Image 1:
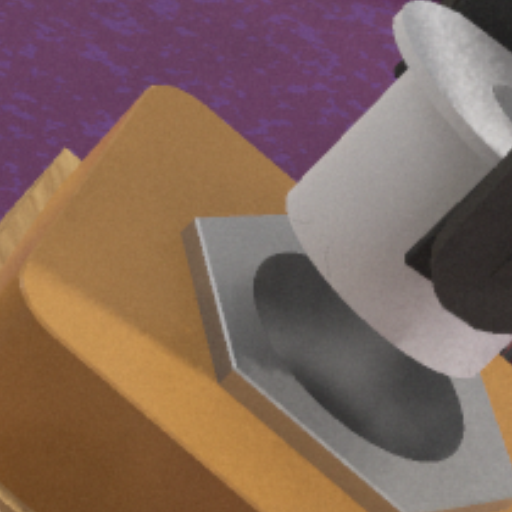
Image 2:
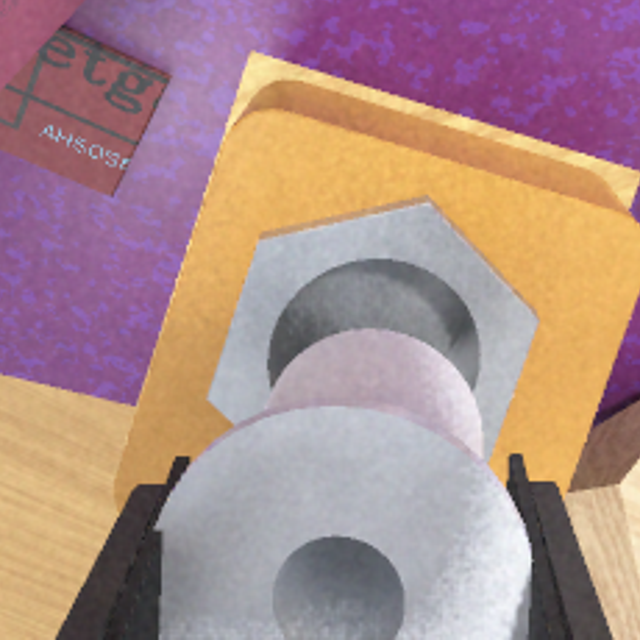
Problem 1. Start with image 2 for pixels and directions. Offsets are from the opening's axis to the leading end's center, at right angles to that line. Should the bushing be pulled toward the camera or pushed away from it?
pulled
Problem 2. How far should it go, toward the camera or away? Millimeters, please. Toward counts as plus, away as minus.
+5.6 mm
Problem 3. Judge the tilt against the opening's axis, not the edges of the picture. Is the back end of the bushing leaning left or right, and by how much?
Left, 6.3°
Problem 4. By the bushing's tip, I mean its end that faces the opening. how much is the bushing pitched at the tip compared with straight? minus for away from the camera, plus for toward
-3.3°
